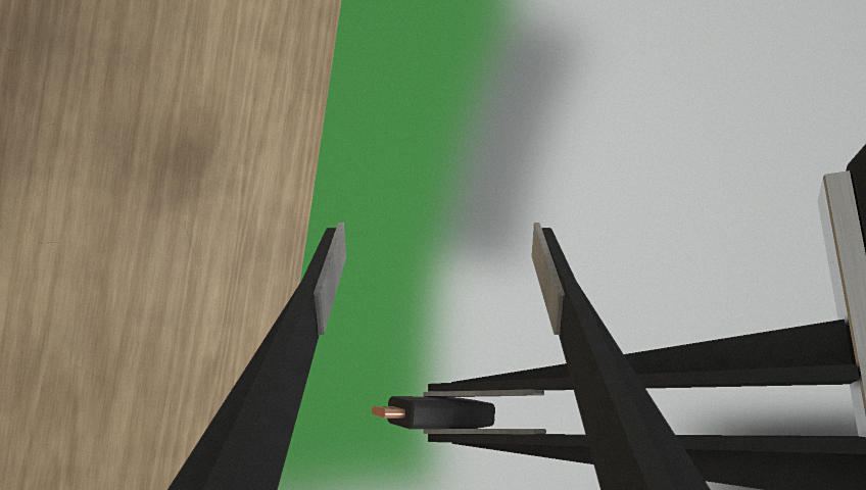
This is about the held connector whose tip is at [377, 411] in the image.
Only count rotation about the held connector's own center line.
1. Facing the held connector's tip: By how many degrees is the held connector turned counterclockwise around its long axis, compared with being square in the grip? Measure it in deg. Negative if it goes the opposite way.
-8.0
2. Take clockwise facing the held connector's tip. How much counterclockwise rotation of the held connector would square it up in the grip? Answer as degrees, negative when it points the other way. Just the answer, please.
8.0
